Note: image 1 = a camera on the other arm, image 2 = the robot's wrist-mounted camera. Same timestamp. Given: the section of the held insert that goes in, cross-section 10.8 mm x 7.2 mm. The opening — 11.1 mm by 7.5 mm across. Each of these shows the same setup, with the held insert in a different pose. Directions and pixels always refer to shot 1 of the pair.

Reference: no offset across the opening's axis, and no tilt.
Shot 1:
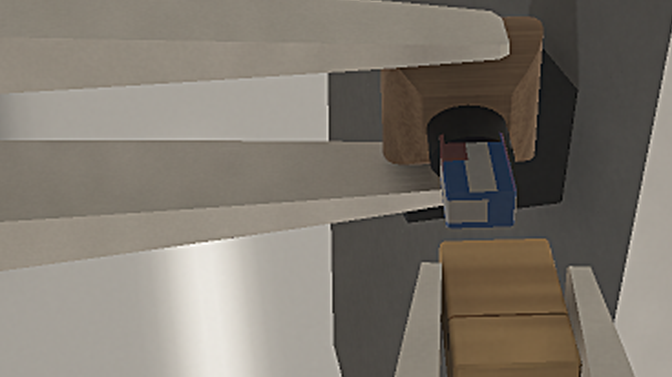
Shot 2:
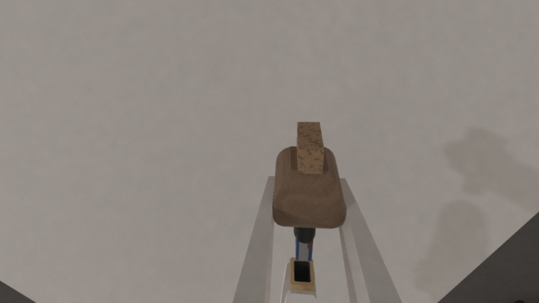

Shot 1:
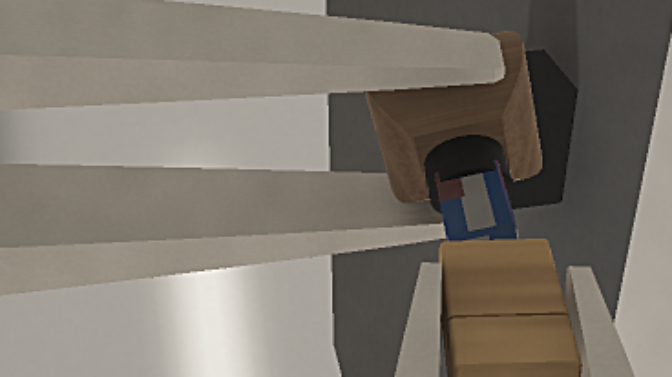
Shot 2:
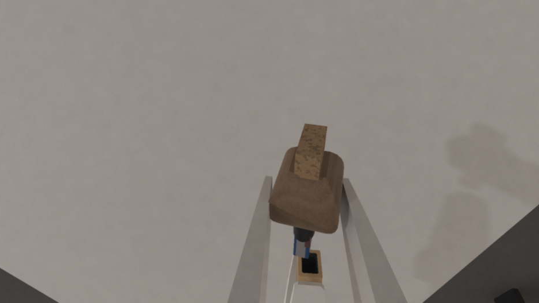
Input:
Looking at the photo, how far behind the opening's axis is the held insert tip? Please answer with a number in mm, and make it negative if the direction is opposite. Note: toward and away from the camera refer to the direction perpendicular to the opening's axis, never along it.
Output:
3.9
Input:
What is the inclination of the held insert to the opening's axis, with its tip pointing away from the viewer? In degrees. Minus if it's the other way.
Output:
1
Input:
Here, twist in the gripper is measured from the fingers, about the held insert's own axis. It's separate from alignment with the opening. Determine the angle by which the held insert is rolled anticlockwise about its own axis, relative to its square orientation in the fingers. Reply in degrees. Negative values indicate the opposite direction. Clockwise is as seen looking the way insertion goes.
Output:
-11
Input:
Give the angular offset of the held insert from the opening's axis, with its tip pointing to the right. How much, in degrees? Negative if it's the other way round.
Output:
2
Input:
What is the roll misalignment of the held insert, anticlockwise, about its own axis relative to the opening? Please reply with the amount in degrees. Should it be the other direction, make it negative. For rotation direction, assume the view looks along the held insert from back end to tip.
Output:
-11

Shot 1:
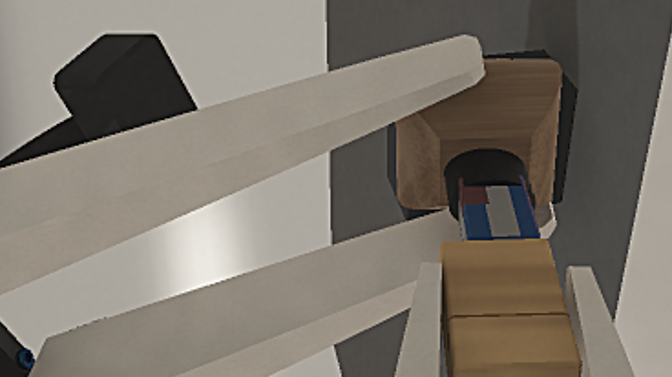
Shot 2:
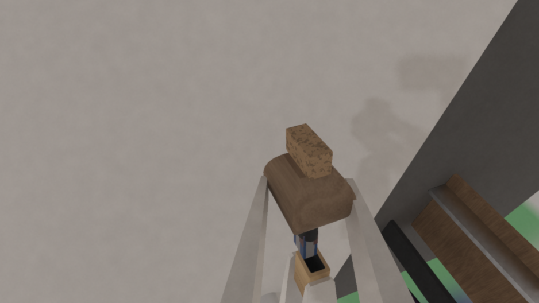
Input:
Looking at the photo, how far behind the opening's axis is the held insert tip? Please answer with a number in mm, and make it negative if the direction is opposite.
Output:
3.7
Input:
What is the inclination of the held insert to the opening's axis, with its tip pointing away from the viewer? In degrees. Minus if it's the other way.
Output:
-3
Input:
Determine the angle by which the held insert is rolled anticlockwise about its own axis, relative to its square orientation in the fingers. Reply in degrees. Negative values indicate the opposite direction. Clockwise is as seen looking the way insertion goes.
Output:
24
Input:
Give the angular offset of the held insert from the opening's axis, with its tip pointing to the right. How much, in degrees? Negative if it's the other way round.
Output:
1
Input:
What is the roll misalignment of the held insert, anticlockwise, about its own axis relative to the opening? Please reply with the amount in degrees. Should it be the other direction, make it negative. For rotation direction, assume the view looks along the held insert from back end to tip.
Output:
0

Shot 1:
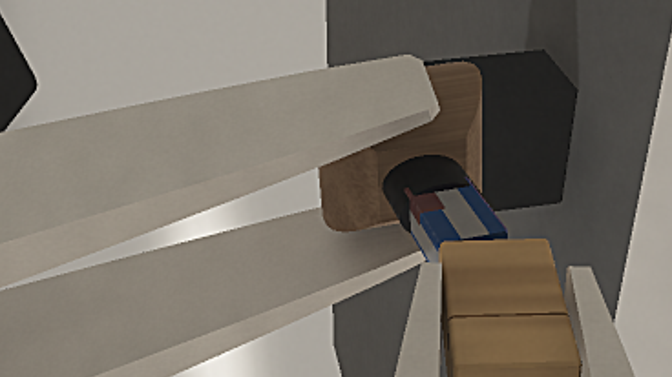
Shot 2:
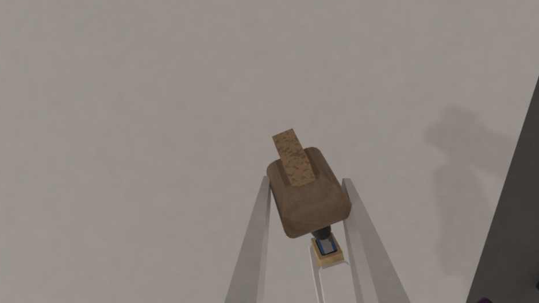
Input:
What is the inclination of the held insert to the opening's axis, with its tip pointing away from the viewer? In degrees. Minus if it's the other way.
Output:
-3
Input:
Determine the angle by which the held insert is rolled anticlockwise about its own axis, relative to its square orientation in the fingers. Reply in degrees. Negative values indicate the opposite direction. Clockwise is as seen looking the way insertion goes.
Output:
16
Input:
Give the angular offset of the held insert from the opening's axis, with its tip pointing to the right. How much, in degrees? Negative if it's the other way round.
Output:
15
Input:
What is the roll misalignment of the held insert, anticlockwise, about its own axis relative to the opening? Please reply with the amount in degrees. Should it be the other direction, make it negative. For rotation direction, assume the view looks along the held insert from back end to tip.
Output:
-1

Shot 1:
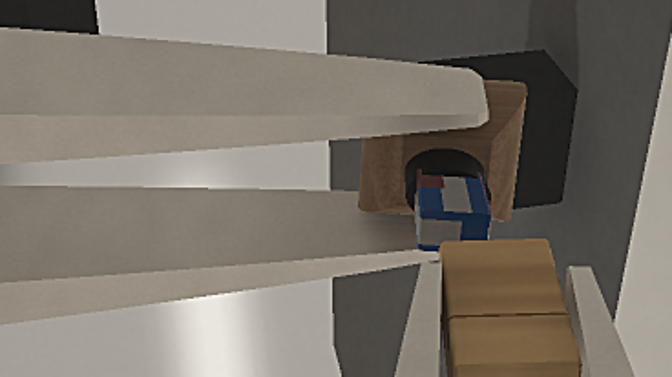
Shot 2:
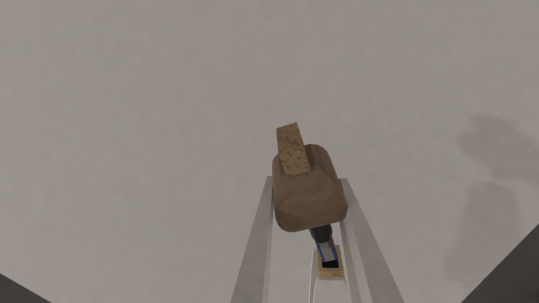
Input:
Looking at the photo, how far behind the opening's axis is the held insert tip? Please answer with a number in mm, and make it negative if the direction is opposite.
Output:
0.1
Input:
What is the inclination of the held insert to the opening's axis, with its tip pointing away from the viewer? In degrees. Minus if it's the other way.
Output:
-12
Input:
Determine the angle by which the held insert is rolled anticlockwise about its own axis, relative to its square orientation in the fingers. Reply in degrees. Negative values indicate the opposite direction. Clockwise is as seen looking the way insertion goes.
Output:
5
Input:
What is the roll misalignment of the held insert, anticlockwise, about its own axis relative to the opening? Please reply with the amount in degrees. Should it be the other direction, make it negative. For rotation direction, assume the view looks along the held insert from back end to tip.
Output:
5

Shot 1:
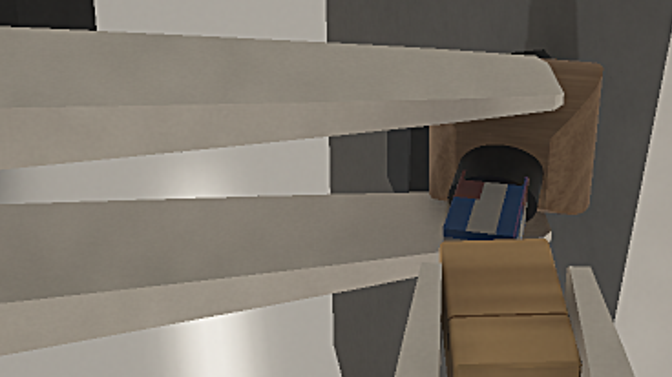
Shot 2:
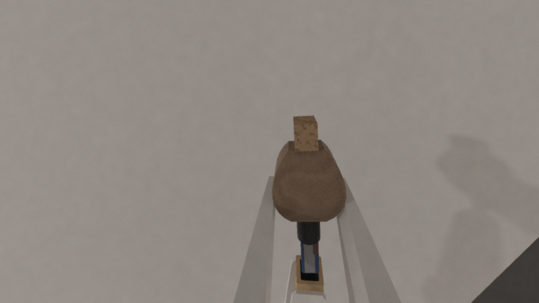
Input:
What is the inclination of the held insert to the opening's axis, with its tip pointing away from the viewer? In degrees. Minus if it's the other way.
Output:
-6
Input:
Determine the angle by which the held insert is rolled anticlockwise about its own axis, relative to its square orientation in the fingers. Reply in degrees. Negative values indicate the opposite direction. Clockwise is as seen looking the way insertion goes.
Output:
0
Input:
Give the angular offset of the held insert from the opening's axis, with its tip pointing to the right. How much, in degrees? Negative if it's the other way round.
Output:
-14
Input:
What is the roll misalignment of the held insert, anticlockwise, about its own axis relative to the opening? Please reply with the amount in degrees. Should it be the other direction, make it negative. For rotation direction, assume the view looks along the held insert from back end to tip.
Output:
0
